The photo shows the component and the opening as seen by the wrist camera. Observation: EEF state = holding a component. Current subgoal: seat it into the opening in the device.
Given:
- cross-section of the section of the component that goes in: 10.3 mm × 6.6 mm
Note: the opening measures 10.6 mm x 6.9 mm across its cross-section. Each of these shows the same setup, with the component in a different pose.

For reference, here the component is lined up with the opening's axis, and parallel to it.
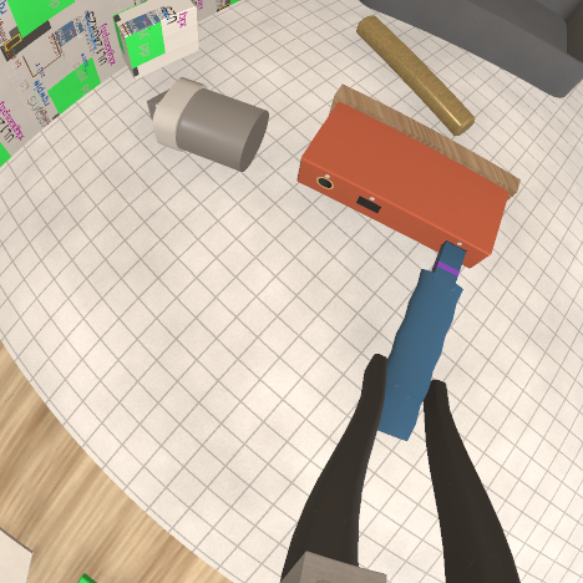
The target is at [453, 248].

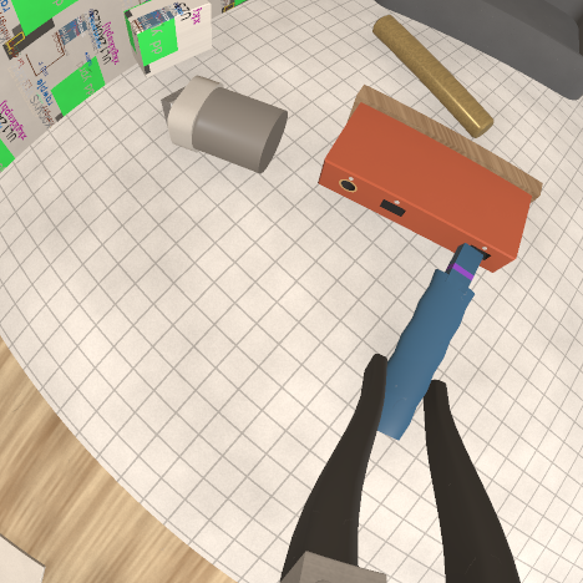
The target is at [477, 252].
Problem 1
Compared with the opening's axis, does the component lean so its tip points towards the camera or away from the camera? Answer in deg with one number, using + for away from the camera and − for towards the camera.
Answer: -5
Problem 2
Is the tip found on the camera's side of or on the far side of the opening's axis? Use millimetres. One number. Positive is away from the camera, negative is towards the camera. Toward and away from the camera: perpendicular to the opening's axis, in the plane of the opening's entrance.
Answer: -3
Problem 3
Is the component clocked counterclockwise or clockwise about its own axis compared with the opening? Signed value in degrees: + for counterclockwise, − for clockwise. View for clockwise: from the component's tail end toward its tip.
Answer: -5
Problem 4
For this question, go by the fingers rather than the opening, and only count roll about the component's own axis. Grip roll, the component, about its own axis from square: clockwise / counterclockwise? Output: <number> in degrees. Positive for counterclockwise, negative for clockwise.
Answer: -5

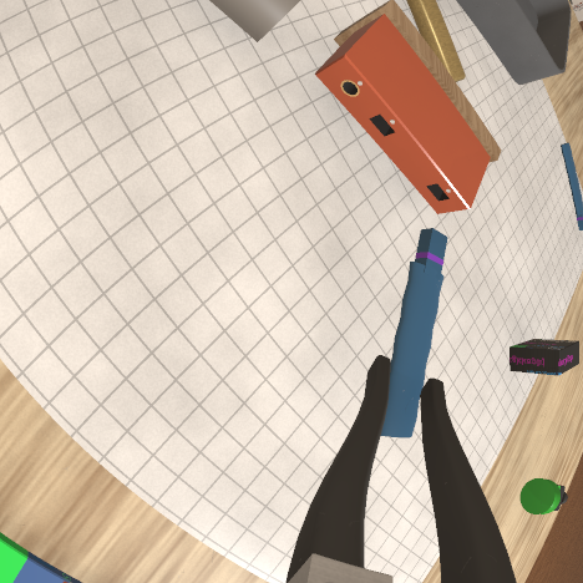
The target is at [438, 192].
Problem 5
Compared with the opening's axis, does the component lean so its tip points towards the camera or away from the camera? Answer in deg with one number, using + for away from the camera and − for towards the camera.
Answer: -11
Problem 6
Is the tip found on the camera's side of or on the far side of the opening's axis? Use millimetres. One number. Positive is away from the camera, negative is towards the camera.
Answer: -5
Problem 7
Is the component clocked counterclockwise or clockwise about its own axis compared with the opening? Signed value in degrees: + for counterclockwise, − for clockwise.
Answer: 0
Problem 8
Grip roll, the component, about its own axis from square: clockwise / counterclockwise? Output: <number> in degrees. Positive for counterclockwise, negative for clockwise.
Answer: -31

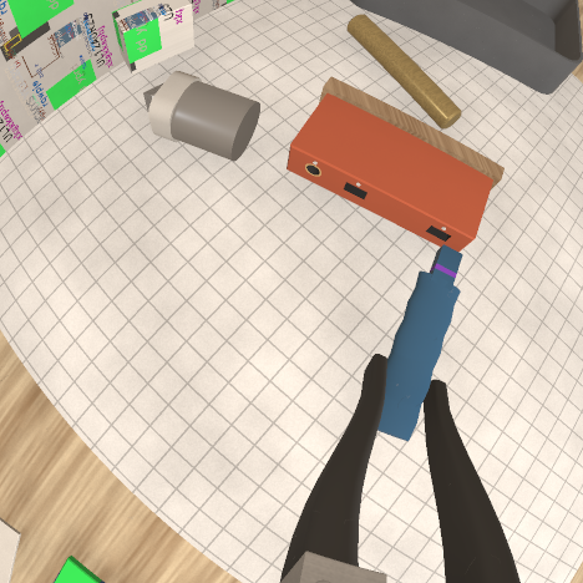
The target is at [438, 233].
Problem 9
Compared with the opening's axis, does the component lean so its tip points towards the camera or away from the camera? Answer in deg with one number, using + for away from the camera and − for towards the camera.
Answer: +3
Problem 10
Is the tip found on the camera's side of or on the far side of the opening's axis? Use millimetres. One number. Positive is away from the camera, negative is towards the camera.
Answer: +2
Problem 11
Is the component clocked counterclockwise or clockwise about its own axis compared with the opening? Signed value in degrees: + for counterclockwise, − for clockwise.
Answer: 0
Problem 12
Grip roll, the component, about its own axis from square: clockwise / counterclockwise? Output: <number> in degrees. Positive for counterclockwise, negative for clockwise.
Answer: 0

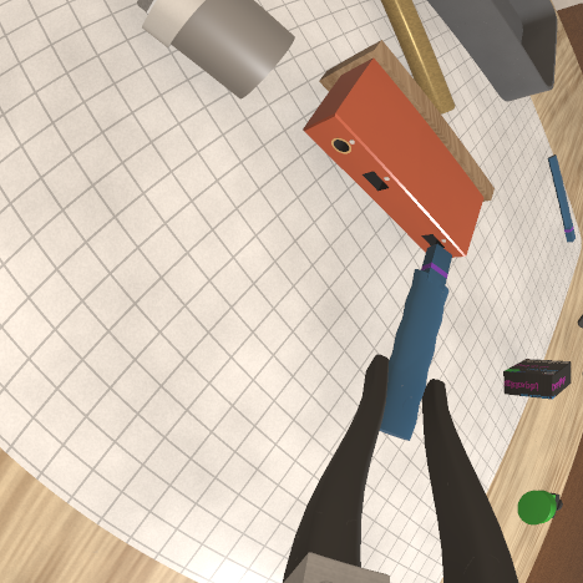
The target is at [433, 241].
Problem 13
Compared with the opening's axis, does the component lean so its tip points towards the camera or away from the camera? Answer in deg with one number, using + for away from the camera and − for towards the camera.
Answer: +4
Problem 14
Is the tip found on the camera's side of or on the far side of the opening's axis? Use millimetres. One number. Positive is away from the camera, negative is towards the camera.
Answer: +2
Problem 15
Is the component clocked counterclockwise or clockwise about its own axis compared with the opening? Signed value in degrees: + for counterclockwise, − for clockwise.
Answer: +13
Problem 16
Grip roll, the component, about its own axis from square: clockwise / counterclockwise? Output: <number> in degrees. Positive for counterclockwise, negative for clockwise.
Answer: -19

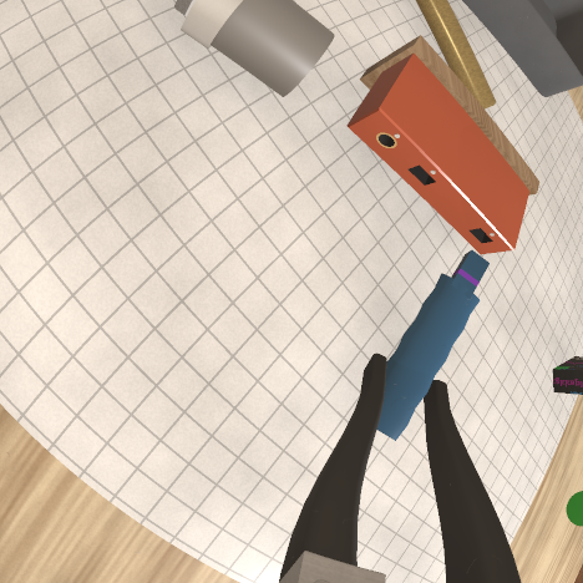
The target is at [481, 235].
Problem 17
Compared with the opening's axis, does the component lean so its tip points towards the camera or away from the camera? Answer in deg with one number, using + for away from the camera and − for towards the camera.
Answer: -1
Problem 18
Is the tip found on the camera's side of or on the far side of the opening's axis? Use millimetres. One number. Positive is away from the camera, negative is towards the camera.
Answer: 0
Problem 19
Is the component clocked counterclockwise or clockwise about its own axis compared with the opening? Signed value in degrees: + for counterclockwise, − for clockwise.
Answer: +26
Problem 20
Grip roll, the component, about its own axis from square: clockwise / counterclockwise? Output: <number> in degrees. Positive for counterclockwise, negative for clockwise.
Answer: 0

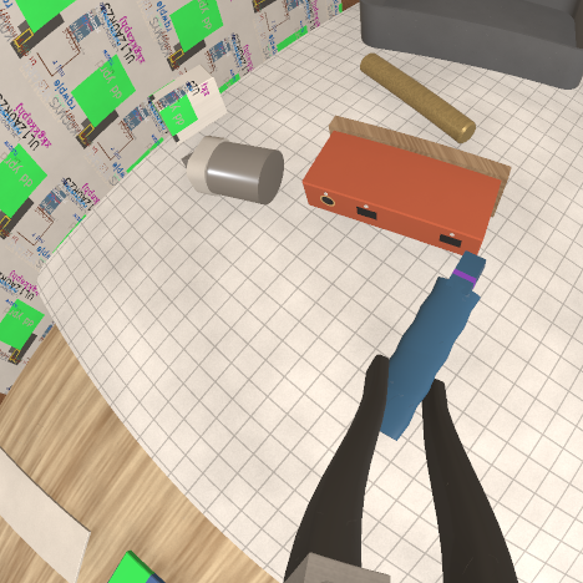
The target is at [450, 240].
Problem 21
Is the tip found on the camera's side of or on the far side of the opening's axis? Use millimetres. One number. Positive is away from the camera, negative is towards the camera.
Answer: -7
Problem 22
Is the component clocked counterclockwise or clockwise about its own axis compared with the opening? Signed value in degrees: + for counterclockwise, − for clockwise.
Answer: +7
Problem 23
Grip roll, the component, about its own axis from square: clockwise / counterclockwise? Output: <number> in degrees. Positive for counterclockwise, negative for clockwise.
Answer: +25

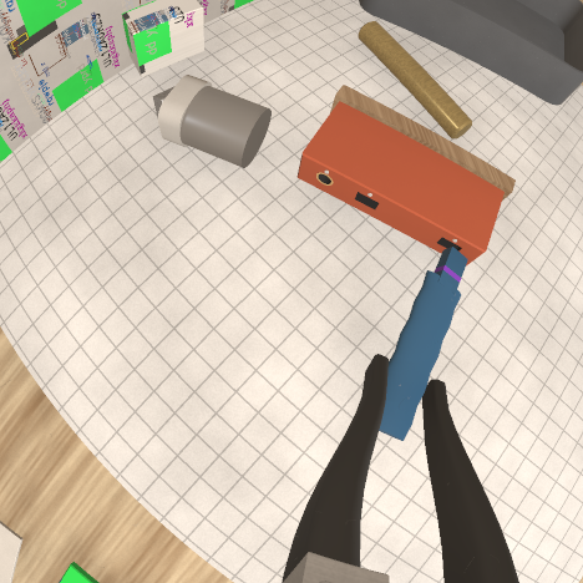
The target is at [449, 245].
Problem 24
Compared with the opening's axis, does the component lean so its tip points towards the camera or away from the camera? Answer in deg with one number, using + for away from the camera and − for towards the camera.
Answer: +2
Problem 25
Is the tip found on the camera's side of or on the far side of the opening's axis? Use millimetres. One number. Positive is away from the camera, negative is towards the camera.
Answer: +1
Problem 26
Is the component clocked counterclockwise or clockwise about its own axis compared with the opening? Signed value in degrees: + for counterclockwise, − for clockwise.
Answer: -16
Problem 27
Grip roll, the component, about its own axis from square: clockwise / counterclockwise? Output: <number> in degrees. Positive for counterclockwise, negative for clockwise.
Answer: -16
